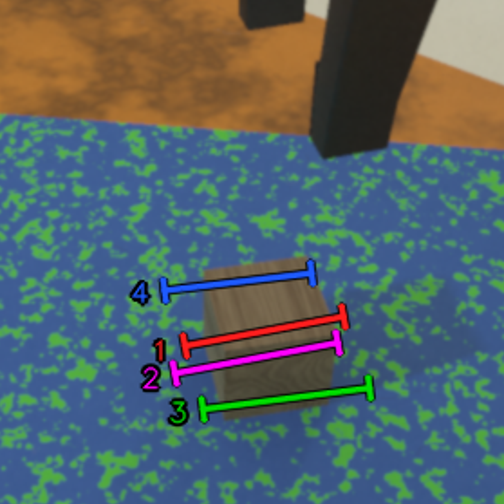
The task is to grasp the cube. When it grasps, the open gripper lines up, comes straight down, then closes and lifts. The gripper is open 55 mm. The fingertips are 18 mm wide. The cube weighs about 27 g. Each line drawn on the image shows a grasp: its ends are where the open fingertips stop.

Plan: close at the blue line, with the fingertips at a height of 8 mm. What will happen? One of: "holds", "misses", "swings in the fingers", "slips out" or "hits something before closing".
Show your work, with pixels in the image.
Open fingertips: [164, 290] and [311, 273]
Way in: clear.
Between the pads: nothing. They close 10 mm to the side of it.
Answer: misses
